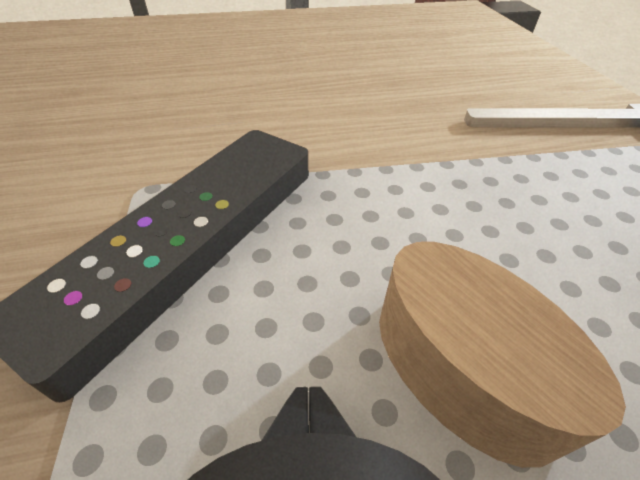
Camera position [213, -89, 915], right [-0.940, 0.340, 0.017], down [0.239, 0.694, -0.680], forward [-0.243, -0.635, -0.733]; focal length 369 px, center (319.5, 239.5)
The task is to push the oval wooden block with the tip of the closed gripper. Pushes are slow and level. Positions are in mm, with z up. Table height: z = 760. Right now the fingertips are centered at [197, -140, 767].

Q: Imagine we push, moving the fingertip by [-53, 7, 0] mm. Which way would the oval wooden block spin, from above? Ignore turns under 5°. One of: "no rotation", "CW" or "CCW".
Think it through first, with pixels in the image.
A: The push goes from [308, 393] to [435, 366].
In the image, it goes mostly right.
The center of mass is at [475, 346]. Projected to the push's height, it's at [465, 360].
The push's line passes through the center of mass.
Pushing right, through the center of mass, slides it with almost no turn.
Answer: no rotation
